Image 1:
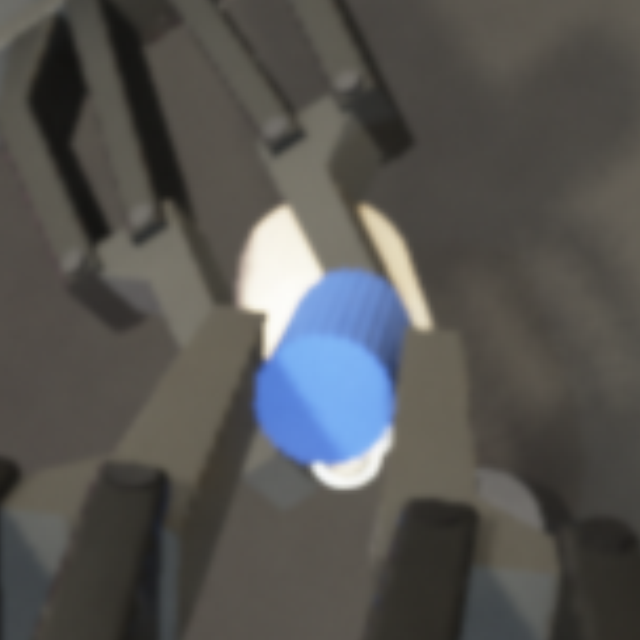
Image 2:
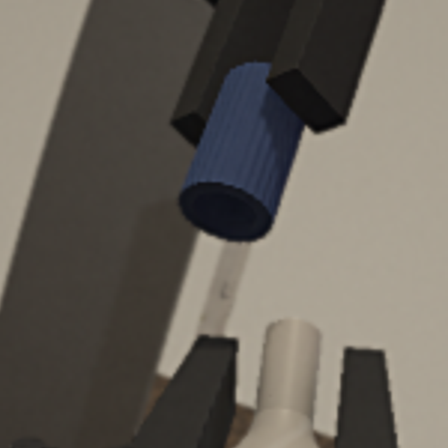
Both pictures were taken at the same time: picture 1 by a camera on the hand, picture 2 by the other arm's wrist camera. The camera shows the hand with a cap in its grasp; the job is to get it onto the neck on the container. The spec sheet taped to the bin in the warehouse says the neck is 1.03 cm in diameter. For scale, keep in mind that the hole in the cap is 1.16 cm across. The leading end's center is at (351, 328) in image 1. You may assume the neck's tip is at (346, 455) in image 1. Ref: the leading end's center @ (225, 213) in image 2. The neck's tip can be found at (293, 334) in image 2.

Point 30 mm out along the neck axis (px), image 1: (356, 541)
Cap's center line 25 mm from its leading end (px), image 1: (327, 391)
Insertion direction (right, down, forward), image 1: [-0.08, -0.30, 0.95]
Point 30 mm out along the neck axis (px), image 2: (308, 208)
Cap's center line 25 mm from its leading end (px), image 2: (262, 108)
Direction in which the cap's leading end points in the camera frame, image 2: [-0.23, 0.86, -0.47]
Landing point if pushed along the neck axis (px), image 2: (216, 261)
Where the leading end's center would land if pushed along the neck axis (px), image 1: (347, 306)
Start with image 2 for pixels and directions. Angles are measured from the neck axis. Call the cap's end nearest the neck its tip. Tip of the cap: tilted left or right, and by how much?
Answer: Left by 7.7°
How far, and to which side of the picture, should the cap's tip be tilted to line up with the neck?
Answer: 7.7° to the right
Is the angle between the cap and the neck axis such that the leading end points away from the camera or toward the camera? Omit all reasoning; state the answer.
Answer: Away
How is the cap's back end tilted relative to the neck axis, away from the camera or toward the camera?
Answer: Toward
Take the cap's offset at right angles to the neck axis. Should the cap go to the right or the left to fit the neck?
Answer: It should go to the right.
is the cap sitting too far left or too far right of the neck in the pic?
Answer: too far left
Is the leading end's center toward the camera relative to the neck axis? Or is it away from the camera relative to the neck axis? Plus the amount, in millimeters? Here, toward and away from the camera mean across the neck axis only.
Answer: Toward, 18 mm
